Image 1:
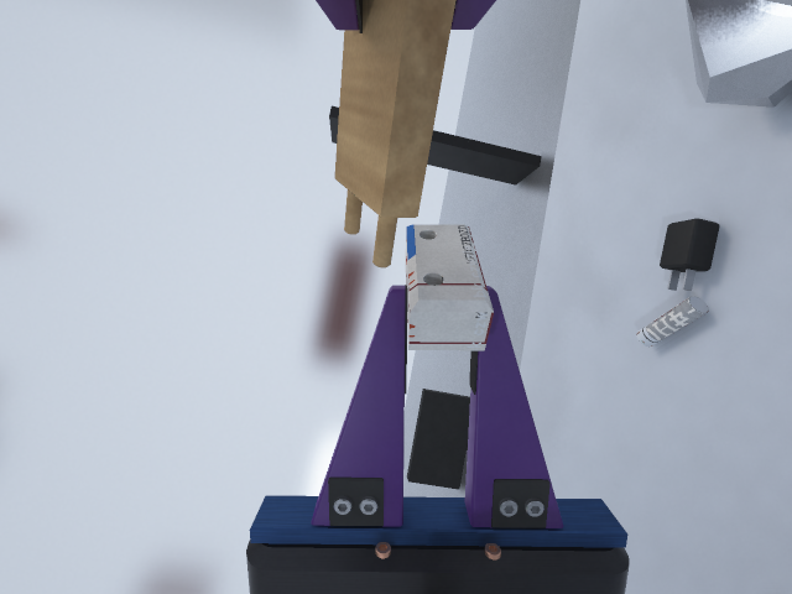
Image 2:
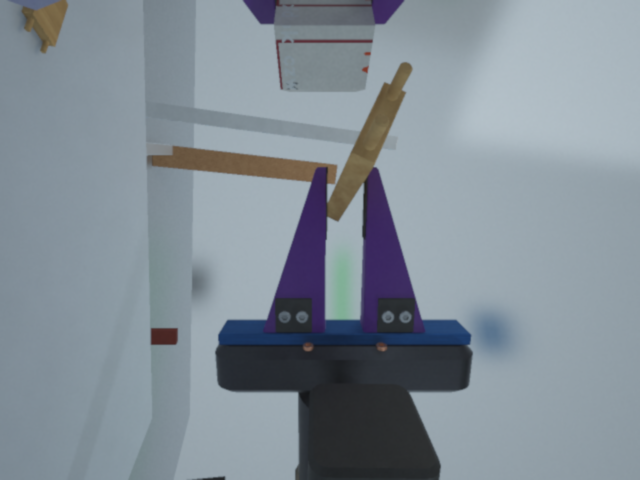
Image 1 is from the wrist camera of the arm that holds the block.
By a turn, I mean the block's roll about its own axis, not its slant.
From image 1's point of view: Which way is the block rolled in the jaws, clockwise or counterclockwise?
counterclockwise
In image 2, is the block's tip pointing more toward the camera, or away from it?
toward
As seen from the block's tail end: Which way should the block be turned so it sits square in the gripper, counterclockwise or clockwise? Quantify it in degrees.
24° clockwise
